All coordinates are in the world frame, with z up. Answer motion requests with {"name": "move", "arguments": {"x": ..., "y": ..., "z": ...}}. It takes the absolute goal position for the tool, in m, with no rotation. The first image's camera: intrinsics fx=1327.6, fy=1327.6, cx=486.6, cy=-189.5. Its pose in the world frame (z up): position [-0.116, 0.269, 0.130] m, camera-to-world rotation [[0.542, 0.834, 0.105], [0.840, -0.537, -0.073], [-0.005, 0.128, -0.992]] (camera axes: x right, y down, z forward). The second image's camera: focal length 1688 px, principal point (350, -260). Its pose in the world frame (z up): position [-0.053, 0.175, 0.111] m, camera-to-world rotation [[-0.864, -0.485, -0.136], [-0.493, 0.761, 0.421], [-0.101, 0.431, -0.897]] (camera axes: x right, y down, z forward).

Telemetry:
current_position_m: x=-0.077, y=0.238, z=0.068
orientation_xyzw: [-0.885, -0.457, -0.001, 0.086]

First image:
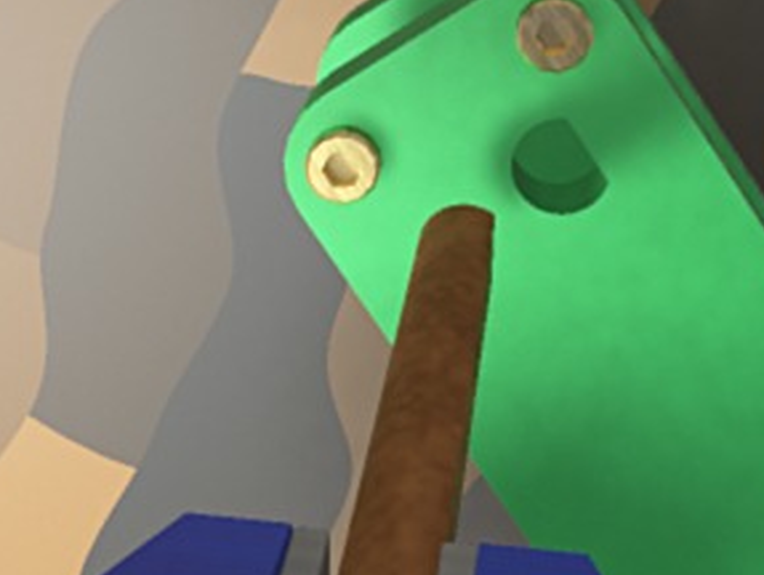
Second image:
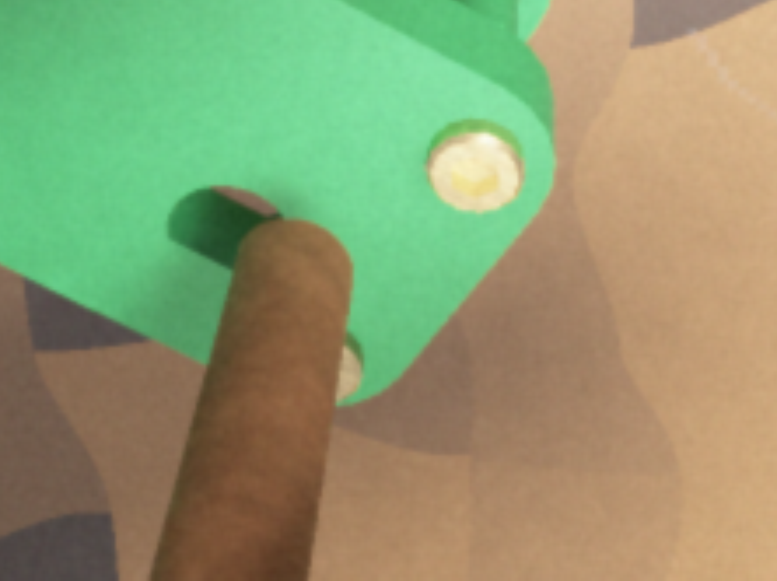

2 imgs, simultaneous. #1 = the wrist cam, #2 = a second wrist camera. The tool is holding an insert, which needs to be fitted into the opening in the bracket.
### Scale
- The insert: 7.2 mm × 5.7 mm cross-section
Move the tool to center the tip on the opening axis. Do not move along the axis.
{"name": "move", "arguments": {"x": -0.075, "y": 0.246, "z": 0.068}}
